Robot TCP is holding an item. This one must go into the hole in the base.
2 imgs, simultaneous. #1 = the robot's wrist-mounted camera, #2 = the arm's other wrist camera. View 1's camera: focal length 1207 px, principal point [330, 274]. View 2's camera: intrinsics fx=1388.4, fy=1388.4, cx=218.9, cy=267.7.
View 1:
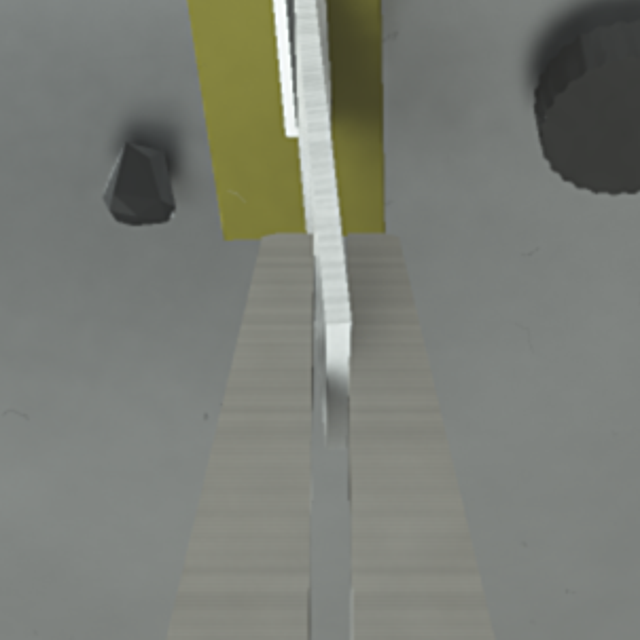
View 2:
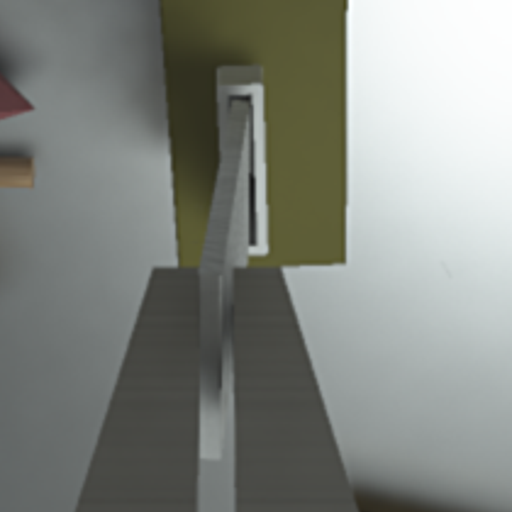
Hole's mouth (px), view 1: [302, 55]
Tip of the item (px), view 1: [305, 66]
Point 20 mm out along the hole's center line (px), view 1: [300, 134]
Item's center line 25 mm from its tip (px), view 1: [316, 178]
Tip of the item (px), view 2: [240, 179]
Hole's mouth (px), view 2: [243, 173]
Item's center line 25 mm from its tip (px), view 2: [230, 243]
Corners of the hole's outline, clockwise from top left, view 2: [227, 95], [252, 94], [257, 246], [234, 247]
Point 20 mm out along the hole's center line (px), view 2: [245, 231]
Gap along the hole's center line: 2.5 mm
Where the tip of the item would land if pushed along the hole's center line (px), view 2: [240, 172]
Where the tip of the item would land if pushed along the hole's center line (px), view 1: [306, 56]
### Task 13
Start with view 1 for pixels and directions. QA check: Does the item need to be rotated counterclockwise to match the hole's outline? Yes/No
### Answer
Yes
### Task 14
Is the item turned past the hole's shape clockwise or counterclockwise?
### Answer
clockwise
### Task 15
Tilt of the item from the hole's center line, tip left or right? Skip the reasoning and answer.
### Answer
Left
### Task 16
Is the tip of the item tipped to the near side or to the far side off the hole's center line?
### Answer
Near side
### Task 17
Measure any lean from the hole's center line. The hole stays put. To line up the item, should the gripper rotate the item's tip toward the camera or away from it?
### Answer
Rotate the tip 5° away from the camera.
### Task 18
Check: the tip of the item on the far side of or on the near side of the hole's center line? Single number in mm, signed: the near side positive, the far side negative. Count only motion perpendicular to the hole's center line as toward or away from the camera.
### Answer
-0.2
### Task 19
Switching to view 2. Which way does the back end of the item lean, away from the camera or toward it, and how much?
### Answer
Toward the camera, 5 degrees.
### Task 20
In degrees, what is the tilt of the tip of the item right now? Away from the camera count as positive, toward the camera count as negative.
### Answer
+5°
